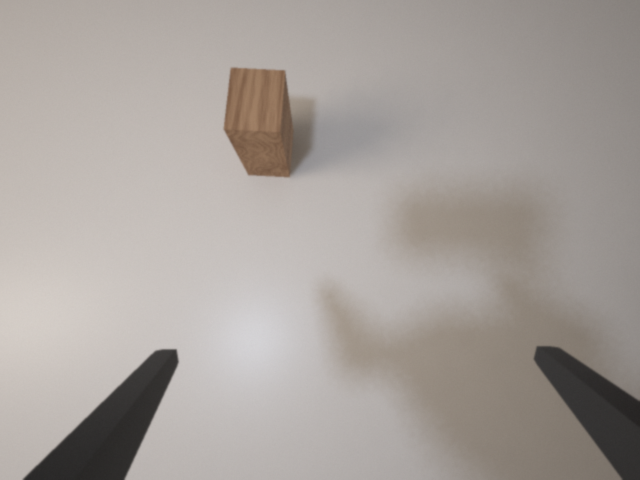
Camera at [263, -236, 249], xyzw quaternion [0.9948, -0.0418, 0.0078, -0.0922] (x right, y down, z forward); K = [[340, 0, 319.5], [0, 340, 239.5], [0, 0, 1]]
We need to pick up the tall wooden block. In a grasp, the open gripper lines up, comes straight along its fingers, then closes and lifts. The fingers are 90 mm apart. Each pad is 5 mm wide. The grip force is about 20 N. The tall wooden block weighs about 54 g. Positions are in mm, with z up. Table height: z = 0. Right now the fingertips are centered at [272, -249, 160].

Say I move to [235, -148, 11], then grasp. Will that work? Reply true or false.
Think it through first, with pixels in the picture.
Open fingertips: [207, 186] and [330, 185]
Their height above the table: 11 mm
Way in: clear.
Between the pads: nothing. They close 10 mm to the side of it.
Answer: false
